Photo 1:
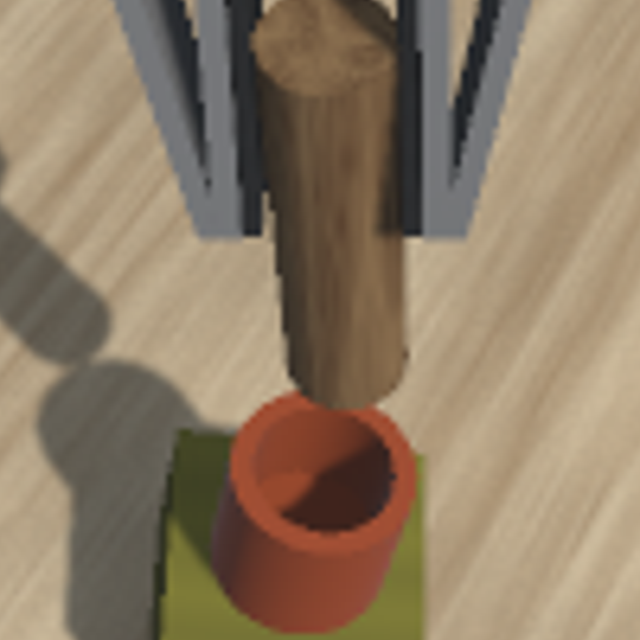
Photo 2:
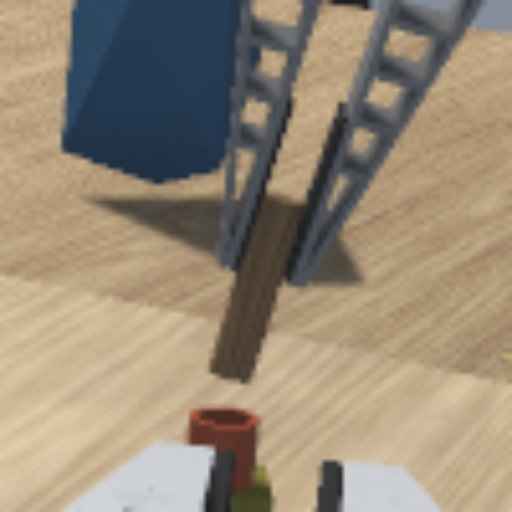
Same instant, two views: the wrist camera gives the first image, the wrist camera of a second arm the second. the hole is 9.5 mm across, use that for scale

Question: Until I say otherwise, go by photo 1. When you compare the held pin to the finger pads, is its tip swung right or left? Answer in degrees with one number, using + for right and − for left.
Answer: 0.0
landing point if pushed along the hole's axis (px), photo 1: (326, 427)
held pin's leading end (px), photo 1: (347, 358)
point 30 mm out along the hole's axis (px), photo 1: (407, 202)
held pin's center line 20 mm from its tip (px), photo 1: (334, 169)
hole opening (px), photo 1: (324, 469)
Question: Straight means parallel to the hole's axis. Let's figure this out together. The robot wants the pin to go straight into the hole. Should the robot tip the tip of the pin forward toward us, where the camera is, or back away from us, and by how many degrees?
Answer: Forward toward us, 3.0 degrees.
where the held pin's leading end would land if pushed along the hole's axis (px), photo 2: (225, 422)
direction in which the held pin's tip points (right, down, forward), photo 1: [0.00, 0.60, 0.80]
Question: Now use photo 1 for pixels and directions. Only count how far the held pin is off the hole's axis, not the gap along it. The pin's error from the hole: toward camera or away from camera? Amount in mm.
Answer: Away from camera, 3 mm.
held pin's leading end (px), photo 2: (229, 374)
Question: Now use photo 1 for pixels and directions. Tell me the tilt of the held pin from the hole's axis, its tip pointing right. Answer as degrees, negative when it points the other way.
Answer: 10.9
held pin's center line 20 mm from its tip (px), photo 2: (263, 263)
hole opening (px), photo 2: (224, 416)
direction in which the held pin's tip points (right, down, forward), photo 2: [-0.26, 0.90, 0.36]
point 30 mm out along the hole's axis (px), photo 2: (239, 248)
